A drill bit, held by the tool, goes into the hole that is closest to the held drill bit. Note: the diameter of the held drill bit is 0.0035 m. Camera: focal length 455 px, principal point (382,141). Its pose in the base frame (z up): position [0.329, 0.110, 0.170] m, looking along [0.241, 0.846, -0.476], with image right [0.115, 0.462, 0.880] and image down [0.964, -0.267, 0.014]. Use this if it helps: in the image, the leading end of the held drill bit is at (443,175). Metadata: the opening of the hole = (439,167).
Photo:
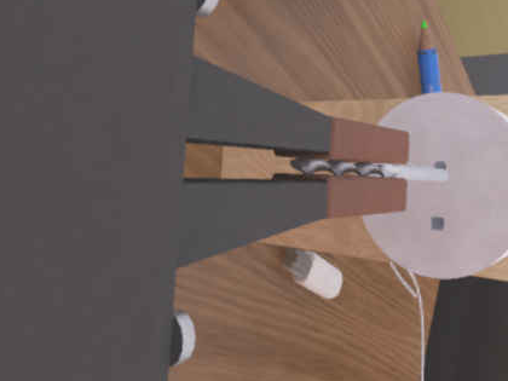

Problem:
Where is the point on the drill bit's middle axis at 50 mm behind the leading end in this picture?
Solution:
(330,167)
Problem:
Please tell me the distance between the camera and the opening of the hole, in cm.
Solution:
14.0 cm
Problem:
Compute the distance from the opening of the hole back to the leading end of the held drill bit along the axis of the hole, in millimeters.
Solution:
7 mm
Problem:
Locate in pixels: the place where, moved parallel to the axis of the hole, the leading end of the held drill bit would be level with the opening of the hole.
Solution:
(451,175)
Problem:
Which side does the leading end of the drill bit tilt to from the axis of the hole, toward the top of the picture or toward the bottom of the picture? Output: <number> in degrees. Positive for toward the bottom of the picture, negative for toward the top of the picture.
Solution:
+0.4
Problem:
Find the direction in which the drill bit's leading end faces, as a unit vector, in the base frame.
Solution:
[0.35, 0.93, 0.10]
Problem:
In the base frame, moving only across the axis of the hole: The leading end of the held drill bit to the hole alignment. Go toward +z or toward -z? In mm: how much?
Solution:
-z, 4 mm
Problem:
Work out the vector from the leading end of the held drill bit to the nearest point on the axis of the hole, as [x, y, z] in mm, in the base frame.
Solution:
[-2.1, 0.8, -3.9]
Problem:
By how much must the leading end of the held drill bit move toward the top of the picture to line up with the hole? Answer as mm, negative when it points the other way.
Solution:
+2
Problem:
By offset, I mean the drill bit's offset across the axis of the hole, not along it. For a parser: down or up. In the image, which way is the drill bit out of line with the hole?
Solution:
down
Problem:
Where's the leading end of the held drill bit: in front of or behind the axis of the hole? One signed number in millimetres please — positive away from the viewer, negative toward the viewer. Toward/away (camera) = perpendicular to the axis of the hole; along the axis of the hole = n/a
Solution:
-4
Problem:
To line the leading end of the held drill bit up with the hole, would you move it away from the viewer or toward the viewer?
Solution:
Away
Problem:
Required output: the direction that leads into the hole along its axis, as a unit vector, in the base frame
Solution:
[0.34, 0.94, 0.00]
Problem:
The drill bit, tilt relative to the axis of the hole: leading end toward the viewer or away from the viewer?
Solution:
Toward
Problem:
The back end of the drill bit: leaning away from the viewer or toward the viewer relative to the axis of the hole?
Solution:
Away
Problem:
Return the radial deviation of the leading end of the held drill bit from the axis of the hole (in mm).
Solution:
5 mm
